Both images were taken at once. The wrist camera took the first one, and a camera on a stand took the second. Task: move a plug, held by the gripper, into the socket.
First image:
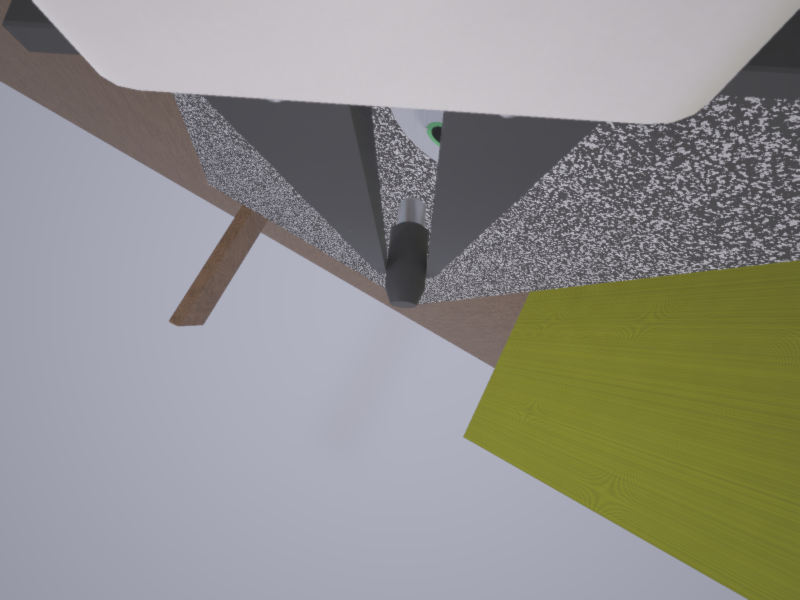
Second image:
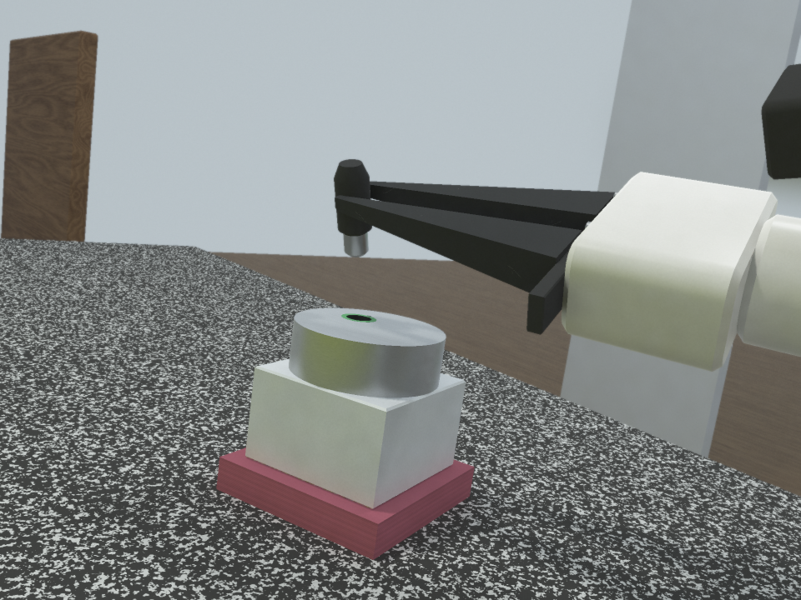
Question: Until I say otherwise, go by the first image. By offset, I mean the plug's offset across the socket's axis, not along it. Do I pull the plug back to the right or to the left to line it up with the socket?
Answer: left
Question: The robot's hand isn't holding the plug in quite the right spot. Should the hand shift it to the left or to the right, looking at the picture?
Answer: It should shift it to the left.
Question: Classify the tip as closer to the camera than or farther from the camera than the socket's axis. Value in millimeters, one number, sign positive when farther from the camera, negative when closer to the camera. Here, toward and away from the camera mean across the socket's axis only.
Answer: 5.5
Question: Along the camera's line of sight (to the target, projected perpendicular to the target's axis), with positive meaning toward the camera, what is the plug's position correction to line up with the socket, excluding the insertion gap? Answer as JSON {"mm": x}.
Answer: {"mm": 5.5}
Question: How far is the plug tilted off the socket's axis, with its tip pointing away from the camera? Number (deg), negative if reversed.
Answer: 7
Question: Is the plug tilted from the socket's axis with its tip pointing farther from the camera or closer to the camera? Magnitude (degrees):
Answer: 7° farther
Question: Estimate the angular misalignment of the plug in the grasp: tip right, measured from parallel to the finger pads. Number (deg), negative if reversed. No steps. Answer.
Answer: 0
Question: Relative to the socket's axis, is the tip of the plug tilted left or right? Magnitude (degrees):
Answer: 21° left
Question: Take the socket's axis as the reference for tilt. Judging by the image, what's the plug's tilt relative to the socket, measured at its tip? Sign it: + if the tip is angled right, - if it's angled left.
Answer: -21°
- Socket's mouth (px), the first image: [444, 136]
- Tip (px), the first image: [413, 202]
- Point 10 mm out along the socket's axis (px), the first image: [434, 154]
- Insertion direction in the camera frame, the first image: [0.46, -0.87, 0.19]
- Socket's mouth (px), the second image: [358, 317]
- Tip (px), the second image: [356, 253]
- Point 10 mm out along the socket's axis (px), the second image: [361, 298]
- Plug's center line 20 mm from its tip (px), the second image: [354, 216]
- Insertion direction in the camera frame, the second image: [-0.14, 0.97, 0.18]
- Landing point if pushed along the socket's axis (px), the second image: [348, 315]
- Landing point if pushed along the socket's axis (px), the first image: [444, 144]
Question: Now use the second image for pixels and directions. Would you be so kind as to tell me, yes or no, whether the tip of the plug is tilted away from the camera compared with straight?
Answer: Yes
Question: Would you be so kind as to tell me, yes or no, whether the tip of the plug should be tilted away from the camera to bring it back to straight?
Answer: No
